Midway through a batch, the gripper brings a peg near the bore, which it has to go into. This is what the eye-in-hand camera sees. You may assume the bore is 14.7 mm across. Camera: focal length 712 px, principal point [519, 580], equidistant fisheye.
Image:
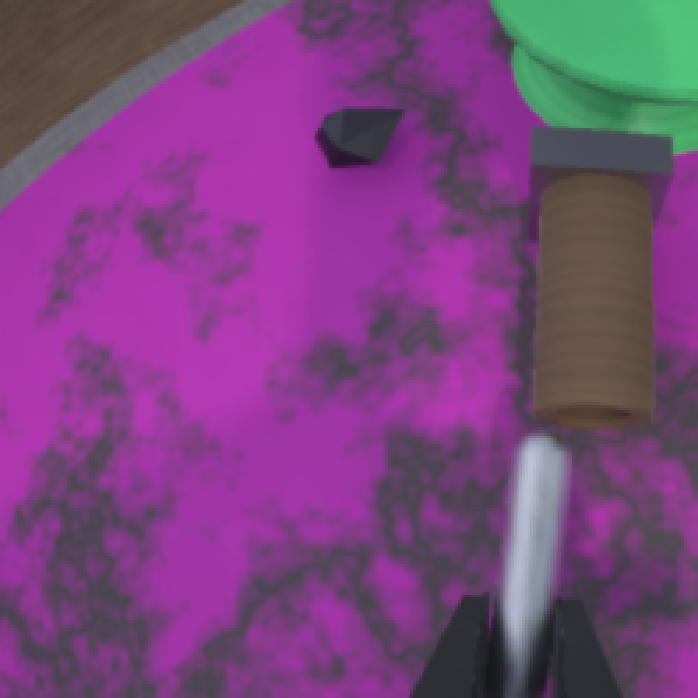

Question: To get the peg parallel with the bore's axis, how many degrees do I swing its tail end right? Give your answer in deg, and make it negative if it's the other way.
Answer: 4
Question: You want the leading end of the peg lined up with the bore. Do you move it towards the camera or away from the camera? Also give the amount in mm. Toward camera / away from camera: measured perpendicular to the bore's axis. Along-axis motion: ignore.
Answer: Unclear from this view: somewhere between 2.0 mm towards and 9.0 mm away. I'd look again from closer, or from another side.
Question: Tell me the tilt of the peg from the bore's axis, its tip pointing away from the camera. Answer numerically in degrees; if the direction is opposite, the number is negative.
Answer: 0
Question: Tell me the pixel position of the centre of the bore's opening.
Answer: [593, 418]
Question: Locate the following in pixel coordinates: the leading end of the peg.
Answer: [545, 431]
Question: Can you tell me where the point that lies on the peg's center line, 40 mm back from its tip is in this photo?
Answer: [520, 643]
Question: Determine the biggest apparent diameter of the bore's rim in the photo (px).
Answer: 76 px
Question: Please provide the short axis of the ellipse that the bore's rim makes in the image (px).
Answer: 17 px
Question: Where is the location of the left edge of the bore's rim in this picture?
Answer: [554, 416]
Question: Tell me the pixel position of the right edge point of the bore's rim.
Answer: [631, 419]
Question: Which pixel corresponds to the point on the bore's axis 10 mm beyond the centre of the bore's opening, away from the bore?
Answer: [591, 469]
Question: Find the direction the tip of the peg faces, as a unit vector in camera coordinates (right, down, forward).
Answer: [0.12, -0.99, 0.00]
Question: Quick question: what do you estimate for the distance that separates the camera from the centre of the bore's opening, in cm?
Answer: 13.8 cm
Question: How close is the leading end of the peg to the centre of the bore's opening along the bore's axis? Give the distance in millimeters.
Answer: 3.5 mm
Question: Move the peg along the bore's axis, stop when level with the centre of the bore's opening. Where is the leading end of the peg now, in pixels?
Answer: [546, 413]
